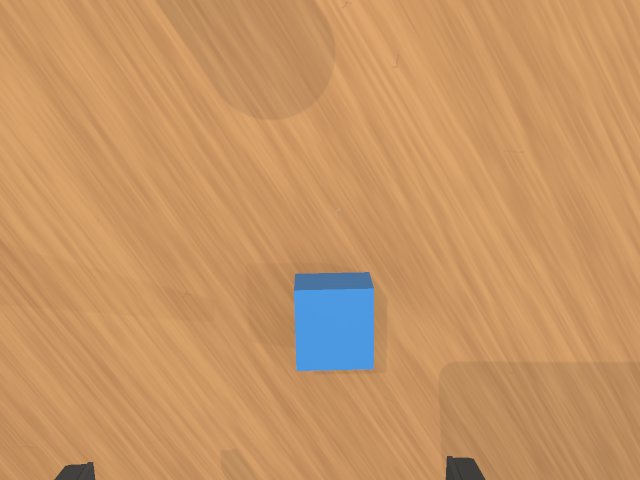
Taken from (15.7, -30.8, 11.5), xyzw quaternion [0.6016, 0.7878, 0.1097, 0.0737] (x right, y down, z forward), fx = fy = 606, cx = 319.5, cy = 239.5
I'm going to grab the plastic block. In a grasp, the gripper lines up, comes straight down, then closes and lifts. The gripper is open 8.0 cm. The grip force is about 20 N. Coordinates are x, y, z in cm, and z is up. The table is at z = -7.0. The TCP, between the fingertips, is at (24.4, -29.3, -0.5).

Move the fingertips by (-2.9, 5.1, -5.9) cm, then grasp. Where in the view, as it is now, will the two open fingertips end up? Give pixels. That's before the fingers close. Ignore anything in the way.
(334, 314) and (586, 310)

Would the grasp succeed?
No.
